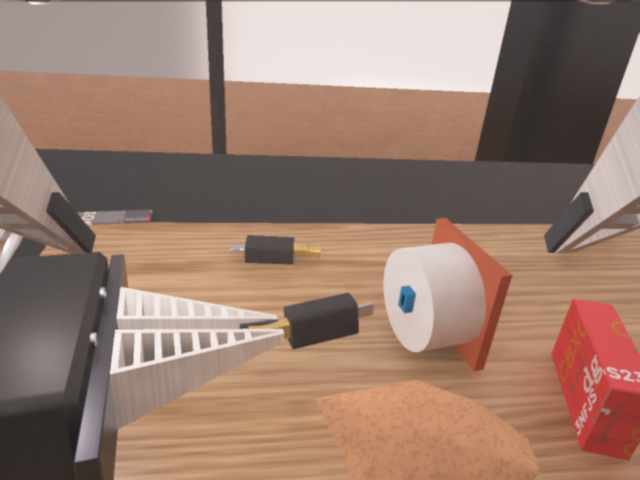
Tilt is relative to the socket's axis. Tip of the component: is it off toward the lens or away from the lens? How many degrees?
Toward the lens, 2°
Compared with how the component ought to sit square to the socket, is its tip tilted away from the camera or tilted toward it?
Toward it
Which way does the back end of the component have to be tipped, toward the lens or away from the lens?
Toward the lens
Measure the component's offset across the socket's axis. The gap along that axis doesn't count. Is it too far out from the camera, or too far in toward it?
Too far in toward the camera, 2.5 mm.
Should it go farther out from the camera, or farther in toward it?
Farther out from the camera, 2.5 mm.
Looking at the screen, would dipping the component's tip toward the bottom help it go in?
Yes
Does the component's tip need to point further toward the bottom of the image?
Yes
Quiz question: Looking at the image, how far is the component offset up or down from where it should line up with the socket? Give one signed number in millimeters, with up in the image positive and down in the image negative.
-1.6 mm
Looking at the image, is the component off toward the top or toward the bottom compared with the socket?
It's off toward the bottom of the image.
